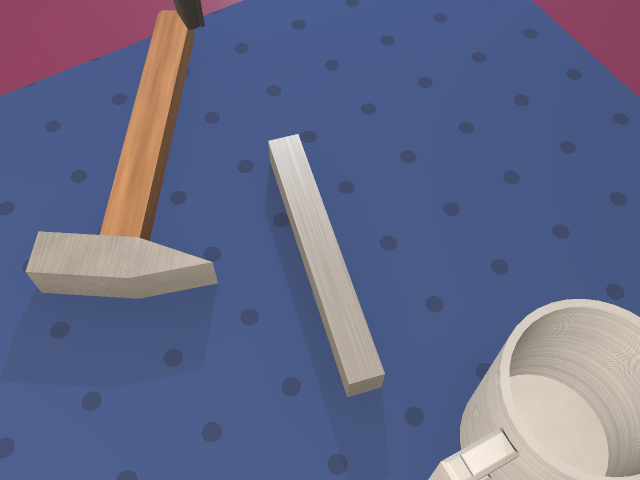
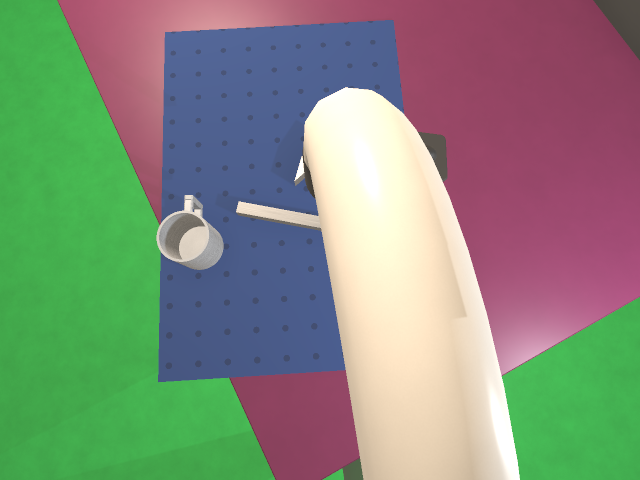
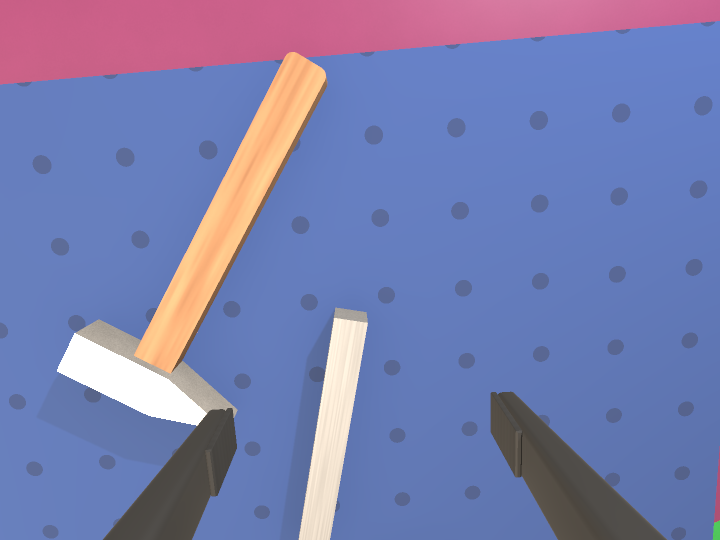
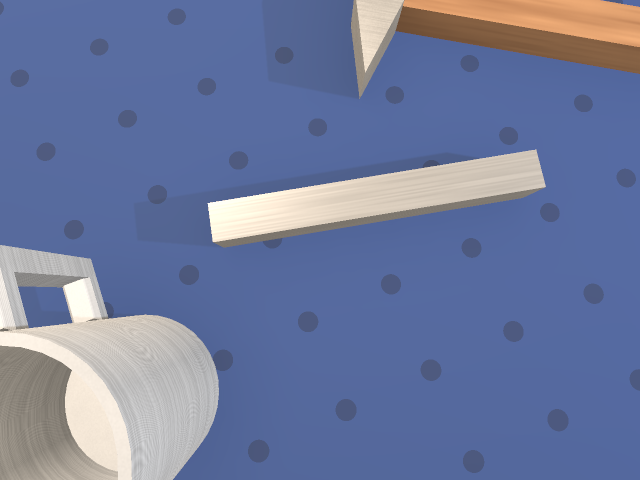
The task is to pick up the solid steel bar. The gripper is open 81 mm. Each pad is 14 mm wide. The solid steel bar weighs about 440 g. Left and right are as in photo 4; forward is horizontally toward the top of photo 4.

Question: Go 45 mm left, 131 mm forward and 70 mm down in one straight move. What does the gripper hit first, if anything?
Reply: Nothing
